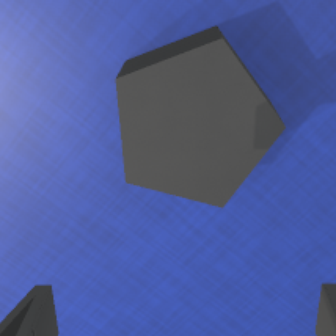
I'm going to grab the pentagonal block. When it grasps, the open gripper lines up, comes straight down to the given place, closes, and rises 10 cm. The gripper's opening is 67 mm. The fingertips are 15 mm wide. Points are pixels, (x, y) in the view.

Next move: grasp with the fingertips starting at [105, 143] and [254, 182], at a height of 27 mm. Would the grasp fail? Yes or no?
No
